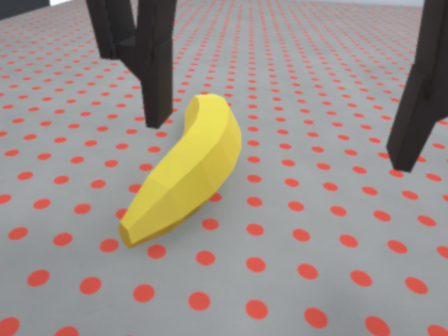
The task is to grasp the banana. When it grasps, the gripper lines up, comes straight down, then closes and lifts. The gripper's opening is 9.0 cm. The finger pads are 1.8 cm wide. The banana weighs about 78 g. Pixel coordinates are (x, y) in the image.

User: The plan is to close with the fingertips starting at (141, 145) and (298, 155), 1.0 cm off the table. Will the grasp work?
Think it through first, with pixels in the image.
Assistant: Way in: clear.
The fingers overlap it by 2.0 cm from their tips.
Width at the pads: 3.4 cm
Once gripped, the pads press on it about 5° from head-on.
Weight: about 78 g
Center of mass: (200, 146), 0.6 cm horizontally from the middle of where it's gripped
The pads can hold that.
Answer: Yes
